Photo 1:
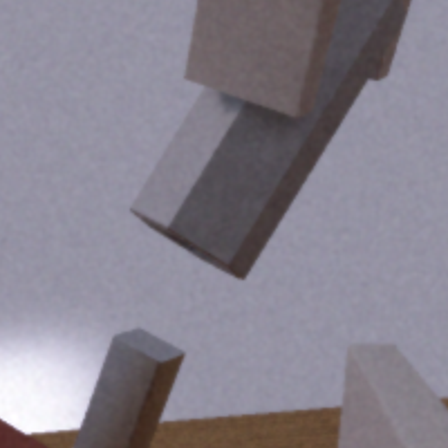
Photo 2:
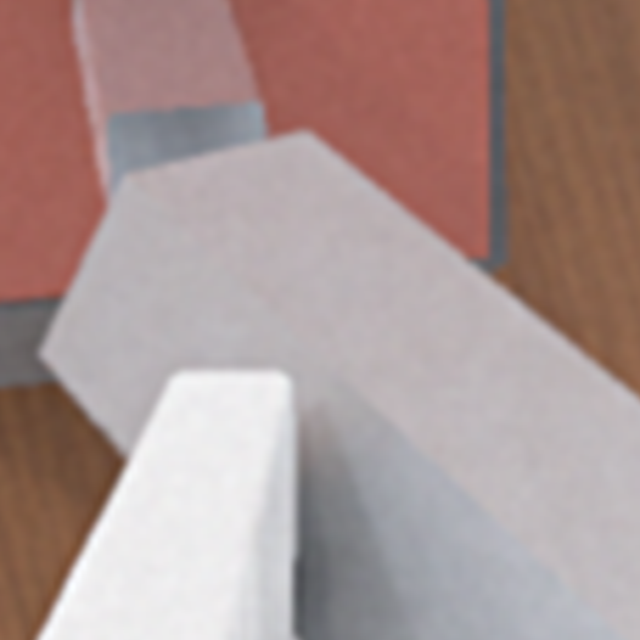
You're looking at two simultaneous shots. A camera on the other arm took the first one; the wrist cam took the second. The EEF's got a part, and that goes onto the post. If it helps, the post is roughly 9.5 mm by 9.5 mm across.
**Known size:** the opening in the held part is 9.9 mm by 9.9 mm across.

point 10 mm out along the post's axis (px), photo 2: (205, 247)
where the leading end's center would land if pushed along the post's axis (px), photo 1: (149, 344)
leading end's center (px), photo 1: (186, 246)
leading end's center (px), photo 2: (219, 302)
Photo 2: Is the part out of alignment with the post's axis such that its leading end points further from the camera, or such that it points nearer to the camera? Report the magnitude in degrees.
8° nearer
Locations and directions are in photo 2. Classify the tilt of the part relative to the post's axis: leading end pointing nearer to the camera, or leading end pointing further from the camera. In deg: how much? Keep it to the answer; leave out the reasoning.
8° nearer
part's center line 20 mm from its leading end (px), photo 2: (400, 474)
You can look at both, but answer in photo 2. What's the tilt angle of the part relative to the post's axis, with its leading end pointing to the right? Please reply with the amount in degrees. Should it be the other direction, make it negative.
-19
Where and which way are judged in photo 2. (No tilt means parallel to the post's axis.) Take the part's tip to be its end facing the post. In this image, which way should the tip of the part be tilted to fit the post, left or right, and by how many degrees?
Right, 19 degrees
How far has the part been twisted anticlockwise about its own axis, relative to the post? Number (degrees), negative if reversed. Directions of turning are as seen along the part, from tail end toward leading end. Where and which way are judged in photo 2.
-30
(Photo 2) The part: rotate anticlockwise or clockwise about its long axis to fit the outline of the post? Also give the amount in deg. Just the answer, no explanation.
30° anticlockwise
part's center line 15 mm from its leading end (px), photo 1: (236, 164)
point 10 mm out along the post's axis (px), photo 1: (170, 289)
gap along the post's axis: 18 mm
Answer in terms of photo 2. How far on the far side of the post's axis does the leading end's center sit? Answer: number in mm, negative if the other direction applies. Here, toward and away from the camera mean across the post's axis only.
0
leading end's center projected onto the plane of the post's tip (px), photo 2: (189, 179)
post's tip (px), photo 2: (189, 180)
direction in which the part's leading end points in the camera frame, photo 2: [-0.54, -0.40, 0.74]
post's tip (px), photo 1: (149, 344)
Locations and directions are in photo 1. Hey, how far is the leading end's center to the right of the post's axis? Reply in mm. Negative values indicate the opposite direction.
0
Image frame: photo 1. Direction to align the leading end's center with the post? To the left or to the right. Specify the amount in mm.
0 mm
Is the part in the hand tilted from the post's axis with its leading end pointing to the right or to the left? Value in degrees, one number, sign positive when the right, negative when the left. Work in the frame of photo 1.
-11
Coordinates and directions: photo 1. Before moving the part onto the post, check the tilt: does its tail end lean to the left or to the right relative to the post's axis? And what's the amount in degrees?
11° right
